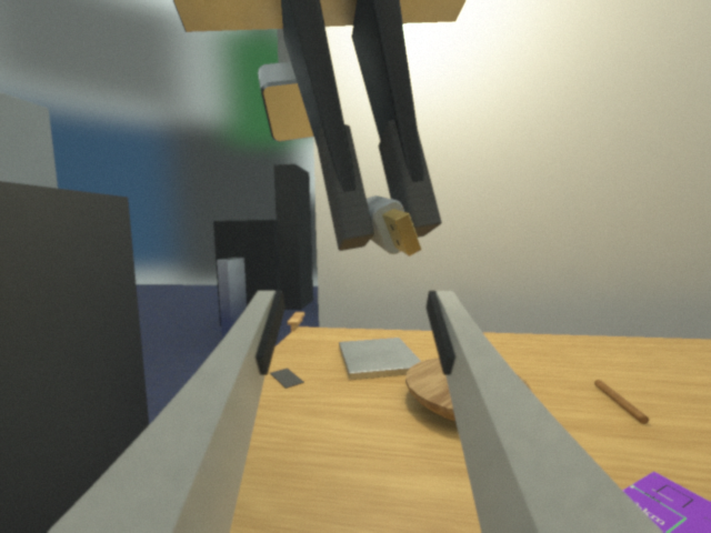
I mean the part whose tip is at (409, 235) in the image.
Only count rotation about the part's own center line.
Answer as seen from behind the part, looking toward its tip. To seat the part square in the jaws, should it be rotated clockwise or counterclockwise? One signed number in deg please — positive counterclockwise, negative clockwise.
17
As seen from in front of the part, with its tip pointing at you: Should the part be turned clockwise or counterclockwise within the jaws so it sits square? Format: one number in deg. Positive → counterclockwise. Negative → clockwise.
-17
